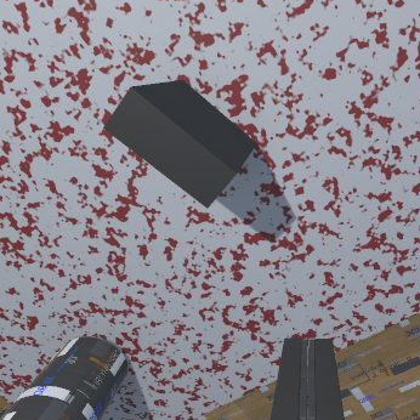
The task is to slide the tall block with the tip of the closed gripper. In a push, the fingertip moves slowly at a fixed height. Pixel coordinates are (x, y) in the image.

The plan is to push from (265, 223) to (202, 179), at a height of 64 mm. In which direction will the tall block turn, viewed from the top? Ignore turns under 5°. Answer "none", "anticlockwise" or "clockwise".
clockwise

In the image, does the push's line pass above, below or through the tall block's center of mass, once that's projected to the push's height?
Below it

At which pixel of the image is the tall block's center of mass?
(194, 137)

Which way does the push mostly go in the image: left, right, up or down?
left
